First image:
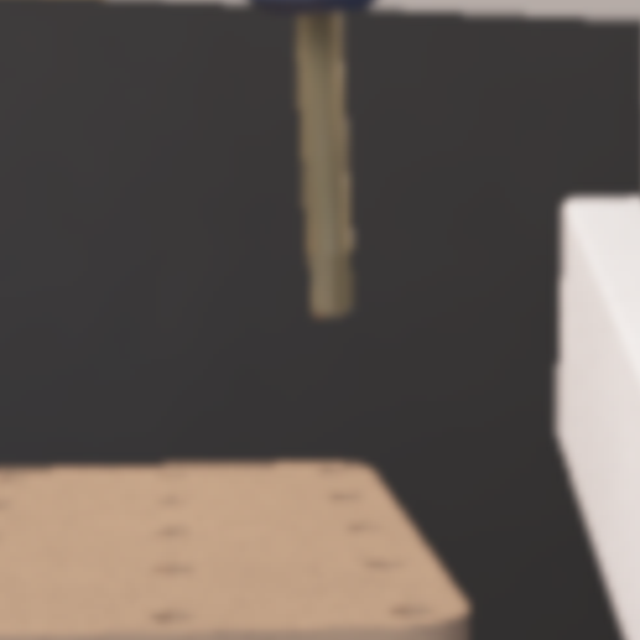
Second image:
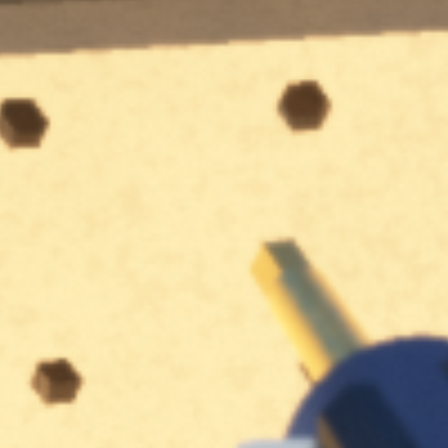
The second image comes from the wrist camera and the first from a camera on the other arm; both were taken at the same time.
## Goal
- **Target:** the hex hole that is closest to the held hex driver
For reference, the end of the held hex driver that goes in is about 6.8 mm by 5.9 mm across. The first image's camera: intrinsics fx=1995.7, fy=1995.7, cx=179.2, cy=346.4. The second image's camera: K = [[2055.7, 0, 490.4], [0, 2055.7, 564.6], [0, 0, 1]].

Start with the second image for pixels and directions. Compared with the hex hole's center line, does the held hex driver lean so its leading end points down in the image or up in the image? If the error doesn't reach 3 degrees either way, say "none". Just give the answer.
none
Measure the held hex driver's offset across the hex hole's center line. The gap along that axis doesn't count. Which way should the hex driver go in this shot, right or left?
It should go right.
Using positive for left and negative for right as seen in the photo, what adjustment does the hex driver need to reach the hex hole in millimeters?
-4.0 mm
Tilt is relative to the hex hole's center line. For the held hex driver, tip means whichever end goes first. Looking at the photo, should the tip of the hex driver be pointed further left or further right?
It should be pointed further right.
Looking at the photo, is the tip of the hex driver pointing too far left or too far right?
It's pointing too far left.
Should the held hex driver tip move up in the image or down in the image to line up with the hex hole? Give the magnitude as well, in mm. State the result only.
up, 7.6 mm
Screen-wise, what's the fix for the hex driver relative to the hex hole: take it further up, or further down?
Take it further up on the screen.
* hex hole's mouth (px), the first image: [385, 564]
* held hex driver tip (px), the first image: [332, 311]
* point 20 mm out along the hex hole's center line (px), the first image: [383, 440]
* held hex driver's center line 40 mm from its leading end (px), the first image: [320, 61]
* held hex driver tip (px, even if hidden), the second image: [279, 264]
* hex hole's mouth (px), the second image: [304, 106]
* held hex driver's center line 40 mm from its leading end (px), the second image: [374, 408]
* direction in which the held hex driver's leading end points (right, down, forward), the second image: [-0.31, -0.45, 0.84]
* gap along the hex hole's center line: 40.4 mm
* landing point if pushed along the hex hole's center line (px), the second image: [274, 167]
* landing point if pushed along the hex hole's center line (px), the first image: [336, 560]
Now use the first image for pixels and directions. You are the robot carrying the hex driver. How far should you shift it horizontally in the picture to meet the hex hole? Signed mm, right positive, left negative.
+7.8 mm
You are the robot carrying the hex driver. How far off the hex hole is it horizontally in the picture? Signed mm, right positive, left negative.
-7.8 mm
